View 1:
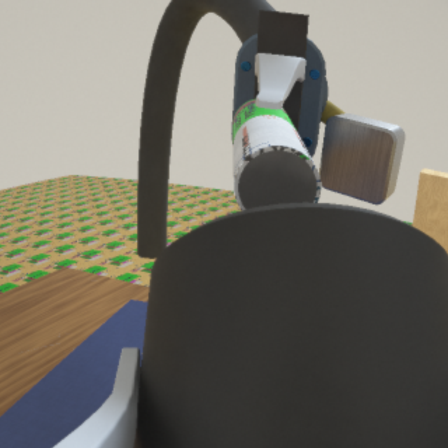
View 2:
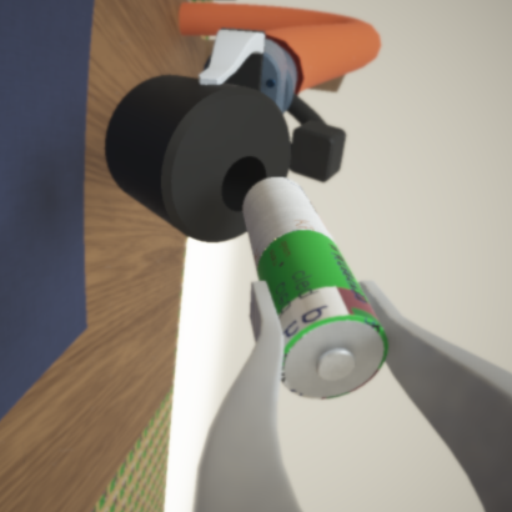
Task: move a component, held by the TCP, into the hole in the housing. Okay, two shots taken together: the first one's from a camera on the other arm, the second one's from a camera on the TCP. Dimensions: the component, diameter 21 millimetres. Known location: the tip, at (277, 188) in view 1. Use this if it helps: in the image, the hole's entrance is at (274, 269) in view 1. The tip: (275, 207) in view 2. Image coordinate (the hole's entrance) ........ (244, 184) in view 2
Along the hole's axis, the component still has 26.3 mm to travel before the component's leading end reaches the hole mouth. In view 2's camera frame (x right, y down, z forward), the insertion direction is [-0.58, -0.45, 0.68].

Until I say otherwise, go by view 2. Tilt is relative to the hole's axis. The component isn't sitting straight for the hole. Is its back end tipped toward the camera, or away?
Toward
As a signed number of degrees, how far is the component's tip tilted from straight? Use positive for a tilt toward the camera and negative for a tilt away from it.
-31°
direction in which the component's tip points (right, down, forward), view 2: [-0.01, -0.53, 0.85]
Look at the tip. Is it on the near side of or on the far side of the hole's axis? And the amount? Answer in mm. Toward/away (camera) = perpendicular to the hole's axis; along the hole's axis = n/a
near side, 9.5 mm
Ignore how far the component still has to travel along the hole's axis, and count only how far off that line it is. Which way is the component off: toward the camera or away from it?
Toward the camera, 9.5 mm.
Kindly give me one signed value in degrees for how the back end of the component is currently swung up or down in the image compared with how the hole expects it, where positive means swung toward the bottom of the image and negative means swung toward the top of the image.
+16°
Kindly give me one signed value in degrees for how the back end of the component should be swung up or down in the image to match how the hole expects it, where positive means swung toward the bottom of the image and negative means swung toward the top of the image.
-16°
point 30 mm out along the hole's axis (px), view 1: (271, 150)
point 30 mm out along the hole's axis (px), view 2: (303, 212)
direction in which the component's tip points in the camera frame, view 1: [-0.12, 0.61, -0.78]
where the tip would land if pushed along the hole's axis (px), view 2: (225, 182)
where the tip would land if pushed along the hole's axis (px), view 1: (279, 290)
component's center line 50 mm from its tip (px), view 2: (311, 298)
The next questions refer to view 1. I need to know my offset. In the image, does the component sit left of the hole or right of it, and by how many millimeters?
Right of it, 1.0 mm
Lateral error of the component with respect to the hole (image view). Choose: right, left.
Right
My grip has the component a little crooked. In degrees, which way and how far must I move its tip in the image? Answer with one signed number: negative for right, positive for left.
4°
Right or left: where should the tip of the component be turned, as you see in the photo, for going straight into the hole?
left
